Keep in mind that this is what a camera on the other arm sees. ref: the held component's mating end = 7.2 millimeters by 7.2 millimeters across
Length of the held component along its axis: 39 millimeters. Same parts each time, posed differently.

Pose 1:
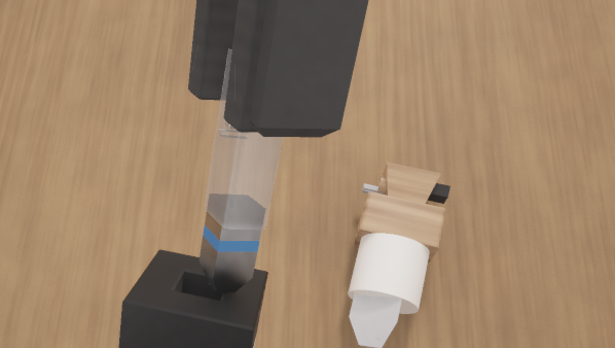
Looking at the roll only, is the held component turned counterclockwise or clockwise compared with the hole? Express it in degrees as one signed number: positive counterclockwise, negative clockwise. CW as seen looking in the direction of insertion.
+31.2
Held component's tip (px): [222, 288]

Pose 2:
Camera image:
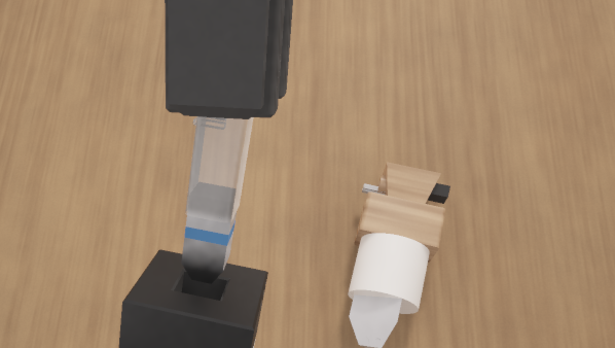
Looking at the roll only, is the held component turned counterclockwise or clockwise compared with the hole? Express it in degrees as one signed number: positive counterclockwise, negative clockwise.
0.0
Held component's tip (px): [203, 277]

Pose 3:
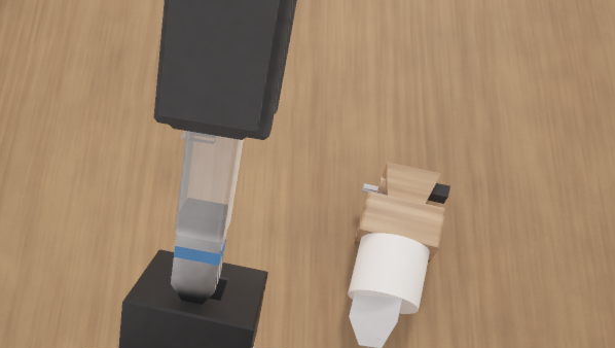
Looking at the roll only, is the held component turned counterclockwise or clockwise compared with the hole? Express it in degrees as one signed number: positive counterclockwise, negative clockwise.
+2.0
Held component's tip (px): [193, 297]

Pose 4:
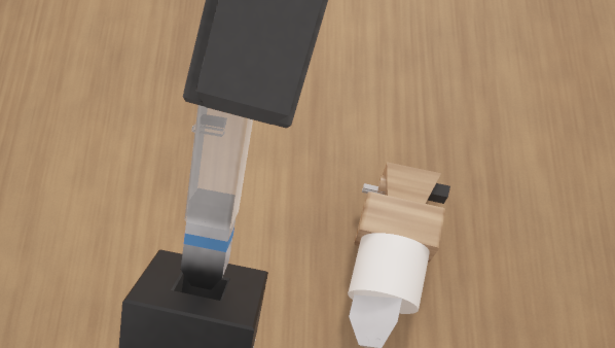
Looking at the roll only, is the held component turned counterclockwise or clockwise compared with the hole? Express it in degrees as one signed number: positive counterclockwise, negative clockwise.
0.0
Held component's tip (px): [202, 283]

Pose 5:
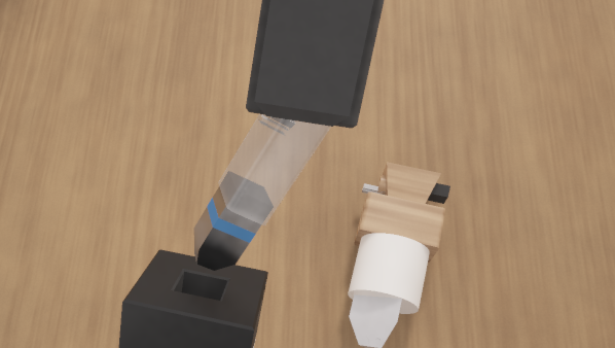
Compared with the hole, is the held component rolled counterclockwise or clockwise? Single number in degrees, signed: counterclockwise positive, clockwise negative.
+21.4
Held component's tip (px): [204, 261]

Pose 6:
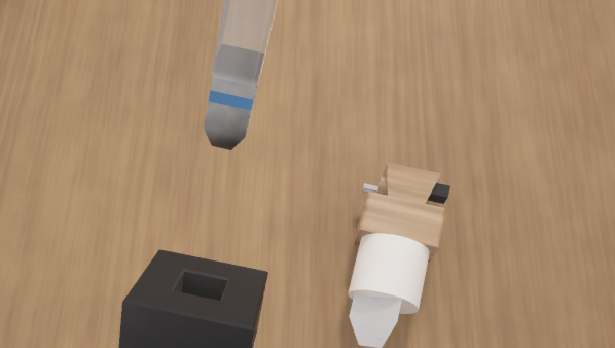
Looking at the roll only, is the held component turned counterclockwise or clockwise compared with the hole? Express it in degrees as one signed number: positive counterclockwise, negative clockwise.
+4.1
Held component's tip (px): [222, 144]
